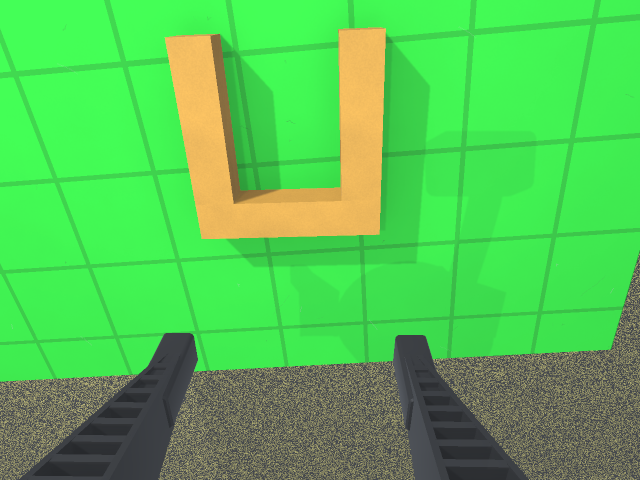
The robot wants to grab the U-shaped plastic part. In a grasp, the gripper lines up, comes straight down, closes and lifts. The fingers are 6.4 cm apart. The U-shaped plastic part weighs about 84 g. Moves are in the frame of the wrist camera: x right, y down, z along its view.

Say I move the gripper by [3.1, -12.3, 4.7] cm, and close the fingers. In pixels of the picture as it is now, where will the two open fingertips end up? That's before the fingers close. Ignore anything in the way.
[298, 36] and [446, 35]

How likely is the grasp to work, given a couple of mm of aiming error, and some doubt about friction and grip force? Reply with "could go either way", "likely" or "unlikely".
likely

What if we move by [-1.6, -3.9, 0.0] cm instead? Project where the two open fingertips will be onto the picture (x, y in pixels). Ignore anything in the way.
[147, 226] and [344, 227]

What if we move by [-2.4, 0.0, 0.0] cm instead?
[122, 347] and [319, 348]
